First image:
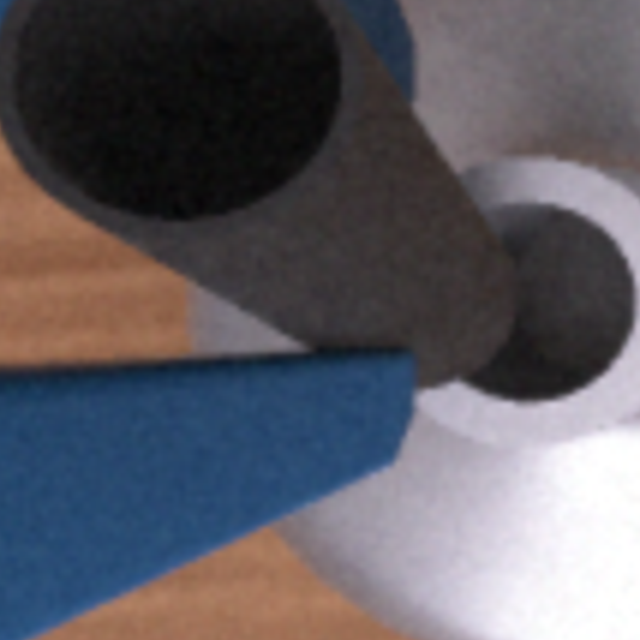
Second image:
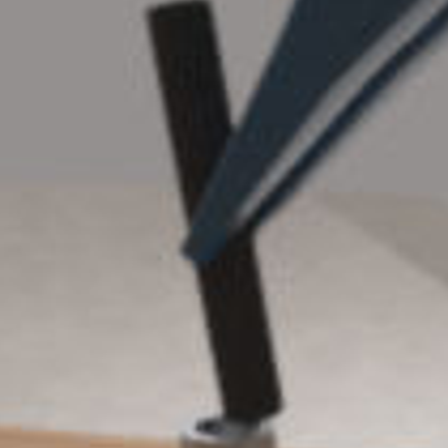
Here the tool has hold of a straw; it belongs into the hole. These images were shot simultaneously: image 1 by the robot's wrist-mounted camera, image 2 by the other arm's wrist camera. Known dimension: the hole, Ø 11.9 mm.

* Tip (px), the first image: [415, 296]
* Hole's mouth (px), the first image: [529, 302]
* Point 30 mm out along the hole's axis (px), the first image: [421, 319]
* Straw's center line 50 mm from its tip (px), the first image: [280, 169]
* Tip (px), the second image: [253, 411]
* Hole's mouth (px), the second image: [227, 425]
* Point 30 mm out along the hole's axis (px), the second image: [220, 258]
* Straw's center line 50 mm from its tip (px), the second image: [201, 131]
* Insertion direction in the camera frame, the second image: [0.02, 0.97, 0.23]
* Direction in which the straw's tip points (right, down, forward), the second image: [0.16, 0.94, 0.31]
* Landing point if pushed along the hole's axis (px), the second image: [254, 429]
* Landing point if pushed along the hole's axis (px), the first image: [427, 295]
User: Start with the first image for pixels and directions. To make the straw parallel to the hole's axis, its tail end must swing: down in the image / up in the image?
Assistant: Down
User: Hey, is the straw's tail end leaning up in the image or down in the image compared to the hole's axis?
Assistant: Up
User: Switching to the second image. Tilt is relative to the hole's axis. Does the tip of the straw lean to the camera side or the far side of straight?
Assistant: It leans to the far side, by 4°.
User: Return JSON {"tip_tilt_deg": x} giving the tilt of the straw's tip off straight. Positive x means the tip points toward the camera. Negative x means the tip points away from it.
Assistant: {"tip_tilt_deg": -4}
